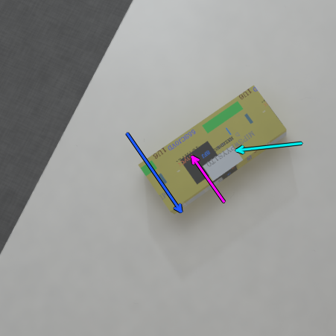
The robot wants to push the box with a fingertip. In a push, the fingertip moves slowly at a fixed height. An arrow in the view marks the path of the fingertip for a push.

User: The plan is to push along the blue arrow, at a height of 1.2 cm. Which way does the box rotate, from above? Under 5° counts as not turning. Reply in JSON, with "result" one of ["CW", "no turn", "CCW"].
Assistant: {"result": "CCW"}
